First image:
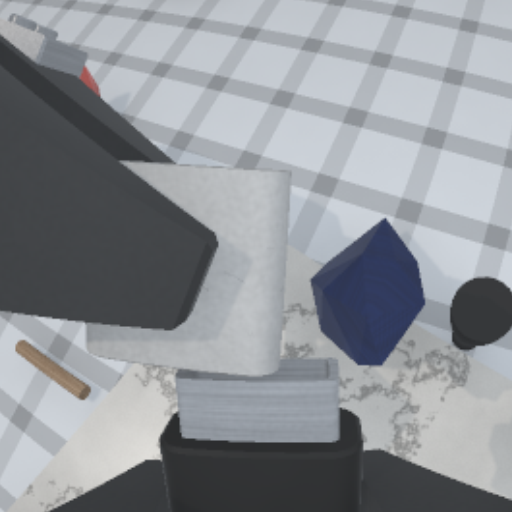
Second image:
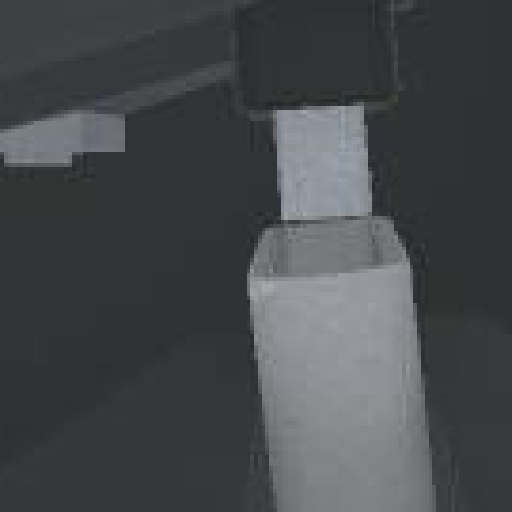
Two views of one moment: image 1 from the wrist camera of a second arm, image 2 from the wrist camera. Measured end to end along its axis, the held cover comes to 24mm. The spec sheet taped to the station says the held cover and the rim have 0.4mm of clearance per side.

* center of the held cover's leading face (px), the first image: [184, 353]
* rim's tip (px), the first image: [257, 369]
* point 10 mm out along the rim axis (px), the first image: [254, 295]
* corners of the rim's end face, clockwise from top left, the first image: [186, 356], [337, 357], [339, 380], [172, 378]
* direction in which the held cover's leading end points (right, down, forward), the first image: [-0.06, 1.00, -0.03]
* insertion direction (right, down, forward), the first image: [0.04, 1.00, -0.01]
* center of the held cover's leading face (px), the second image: [327, 243]
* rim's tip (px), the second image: [324, 211]
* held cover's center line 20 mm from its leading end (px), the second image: [352, 470]
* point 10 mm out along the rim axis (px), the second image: [332, 320]
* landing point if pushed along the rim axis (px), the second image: [325, 217]
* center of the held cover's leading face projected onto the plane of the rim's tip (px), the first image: [185, 367]
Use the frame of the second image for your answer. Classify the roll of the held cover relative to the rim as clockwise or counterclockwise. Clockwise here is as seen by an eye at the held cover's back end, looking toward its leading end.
counterclockwise
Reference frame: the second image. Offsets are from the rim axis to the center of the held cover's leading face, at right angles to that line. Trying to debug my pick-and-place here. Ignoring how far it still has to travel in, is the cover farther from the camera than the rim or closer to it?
Closer
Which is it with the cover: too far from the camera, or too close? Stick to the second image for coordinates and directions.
Too close to the camera, 9 mm.
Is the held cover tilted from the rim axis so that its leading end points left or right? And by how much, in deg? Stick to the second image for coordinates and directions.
left, 1°
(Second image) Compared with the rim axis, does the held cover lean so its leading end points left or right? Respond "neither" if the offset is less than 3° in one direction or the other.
neither
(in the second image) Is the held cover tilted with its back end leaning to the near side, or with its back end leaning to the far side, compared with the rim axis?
far side
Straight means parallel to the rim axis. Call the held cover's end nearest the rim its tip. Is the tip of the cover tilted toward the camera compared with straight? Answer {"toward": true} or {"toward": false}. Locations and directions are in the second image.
{"toward": true}
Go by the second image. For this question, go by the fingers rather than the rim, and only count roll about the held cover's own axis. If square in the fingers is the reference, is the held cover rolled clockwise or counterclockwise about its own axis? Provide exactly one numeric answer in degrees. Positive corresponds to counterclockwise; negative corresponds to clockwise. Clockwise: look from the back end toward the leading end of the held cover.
0
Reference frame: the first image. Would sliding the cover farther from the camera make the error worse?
Yes
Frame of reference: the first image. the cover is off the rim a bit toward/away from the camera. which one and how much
away, 2 mm
